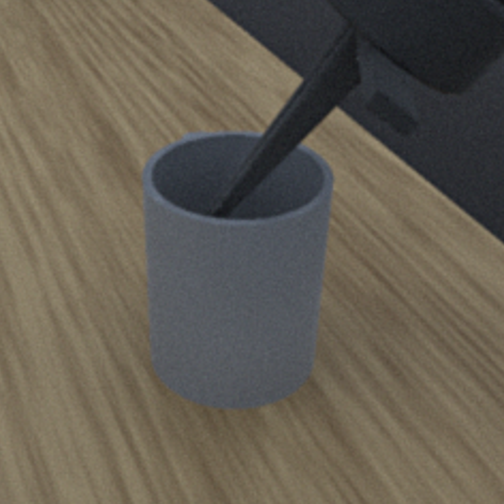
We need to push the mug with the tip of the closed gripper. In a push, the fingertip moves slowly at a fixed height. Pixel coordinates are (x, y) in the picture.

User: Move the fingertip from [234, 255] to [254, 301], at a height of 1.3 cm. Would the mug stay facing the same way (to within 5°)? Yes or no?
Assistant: No
